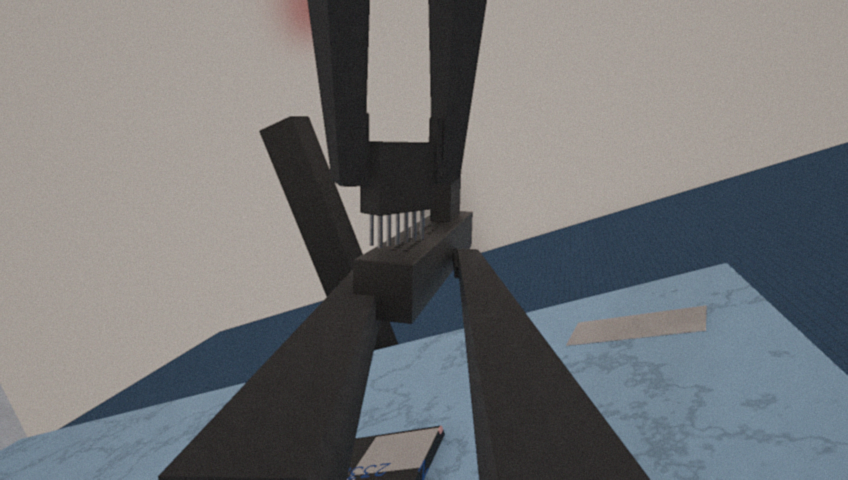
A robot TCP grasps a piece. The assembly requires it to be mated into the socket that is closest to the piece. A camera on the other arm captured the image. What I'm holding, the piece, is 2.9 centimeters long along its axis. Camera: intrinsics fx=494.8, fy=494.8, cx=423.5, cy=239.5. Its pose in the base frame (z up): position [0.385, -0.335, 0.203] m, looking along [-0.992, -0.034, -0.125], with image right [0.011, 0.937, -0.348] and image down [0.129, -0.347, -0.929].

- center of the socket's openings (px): (408, 244)
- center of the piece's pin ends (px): (397, 242)
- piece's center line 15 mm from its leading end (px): (397, 191)
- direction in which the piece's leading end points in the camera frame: [-0.02, 0.98, 0.19]
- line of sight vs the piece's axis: 79 degrees
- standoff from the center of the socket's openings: 1.0 mm
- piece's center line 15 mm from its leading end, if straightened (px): (397, 191)
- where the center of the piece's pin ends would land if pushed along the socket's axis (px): (397, 245)

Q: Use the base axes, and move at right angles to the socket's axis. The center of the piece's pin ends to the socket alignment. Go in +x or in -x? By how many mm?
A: 2.2 mm -x

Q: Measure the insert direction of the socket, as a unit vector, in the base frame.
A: [-0.07, -0.36, -0.93]

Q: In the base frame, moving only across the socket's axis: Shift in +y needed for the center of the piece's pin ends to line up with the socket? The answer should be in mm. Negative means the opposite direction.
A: 3.0

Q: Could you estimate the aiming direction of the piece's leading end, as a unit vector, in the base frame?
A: [-0.07, -0.36, -0.93]

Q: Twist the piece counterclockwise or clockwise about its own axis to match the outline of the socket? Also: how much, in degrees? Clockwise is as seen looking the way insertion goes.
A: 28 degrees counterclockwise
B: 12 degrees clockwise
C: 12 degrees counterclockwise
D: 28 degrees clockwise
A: A

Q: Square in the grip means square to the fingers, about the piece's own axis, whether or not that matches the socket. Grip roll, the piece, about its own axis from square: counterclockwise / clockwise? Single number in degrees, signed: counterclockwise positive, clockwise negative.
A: 12

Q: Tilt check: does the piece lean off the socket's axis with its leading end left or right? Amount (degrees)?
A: 0 degrees
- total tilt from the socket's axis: 0 degrees
